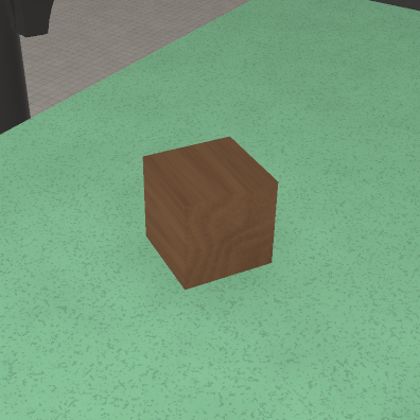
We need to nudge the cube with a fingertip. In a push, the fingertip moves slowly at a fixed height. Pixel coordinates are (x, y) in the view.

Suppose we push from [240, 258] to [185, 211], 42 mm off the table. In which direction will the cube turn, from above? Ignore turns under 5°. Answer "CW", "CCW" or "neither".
CW
